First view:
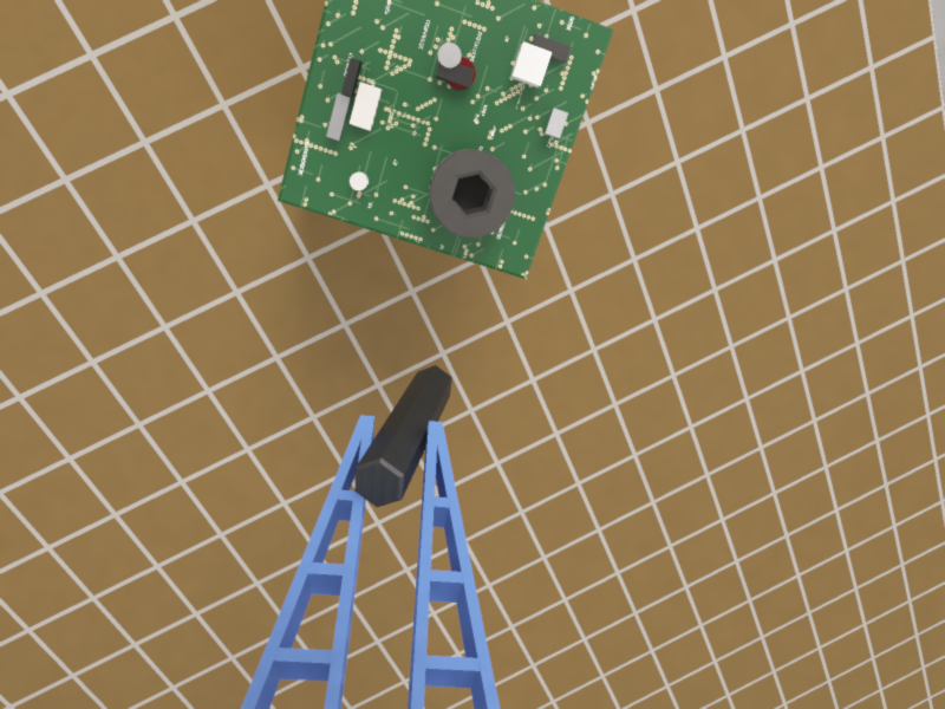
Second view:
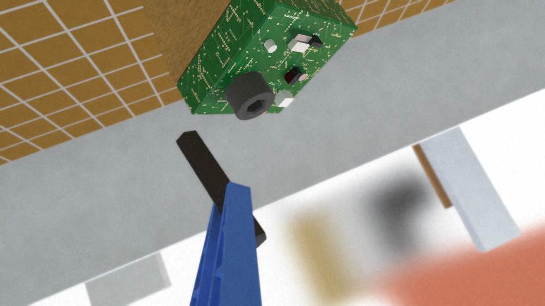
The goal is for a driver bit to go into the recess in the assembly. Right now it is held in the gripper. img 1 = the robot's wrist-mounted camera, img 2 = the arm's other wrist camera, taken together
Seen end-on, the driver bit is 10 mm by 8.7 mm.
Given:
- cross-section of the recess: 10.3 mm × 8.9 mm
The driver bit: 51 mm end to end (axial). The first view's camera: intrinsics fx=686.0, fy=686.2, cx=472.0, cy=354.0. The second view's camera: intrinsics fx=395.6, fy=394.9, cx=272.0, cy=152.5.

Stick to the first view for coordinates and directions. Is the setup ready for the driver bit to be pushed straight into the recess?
Not yet. Swing the driver bit's tail end 11.5° right, pivoting on its leading end. Turn it 11.4° clockwise, as seen from its tail end. Move the driver bit 10 mm right and 44 mm up in the image. Then slide it straight in.

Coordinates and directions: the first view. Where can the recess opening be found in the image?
(472, 194)

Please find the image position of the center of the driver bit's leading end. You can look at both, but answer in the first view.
(434, 383)

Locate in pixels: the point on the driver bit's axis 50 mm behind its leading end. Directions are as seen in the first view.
(379, 482)

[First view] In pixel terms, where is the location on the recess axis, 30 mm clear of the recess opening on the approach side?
(481, 207)

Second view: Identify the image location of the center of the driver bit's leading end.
(186, 138)

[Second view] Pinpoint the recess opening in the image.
(256, 107)

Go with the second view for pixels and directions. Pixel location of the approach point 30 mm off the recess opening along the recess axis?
(287, 158)

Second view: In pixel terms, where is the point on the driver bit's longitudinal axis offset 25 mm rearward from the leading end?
(217, 185)

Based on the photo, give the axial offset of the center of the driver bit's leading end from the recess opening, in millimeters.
12 mm

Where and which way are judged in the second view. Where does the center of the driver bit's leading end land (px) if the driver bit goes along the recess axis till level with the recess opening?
(173, 113)

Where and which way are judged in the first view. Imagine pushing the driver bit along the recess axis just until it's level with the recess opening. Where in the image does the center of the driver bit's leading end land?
(433, 367)

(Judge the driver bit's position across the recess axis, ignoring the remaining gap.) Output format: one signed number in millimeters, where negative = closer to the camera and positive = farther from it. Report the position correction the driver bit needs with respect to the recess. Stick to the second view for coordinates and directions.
32

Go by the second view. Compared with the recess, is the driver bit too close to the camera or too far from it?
Too close

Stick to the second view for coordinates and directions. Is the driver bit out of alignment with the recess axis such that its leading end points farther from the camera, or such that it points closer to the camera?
Farther

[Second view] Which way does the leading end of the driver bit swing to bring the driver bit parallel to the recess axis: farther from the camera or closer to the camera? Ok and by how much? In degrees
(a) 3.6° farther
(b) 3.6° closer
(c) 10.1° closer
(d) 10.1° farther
c
